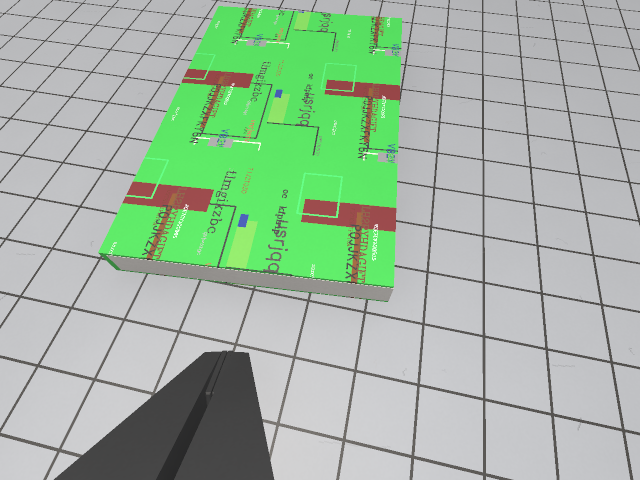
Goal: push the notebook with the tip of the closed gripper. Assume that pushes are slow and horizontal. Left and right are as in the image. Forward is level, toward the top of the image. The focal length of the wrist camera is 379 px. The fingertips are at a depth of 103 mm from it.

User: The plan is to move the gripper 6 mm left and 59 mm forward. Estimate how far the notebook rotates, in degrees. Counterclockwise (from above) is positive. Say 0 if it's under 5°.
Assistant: -6
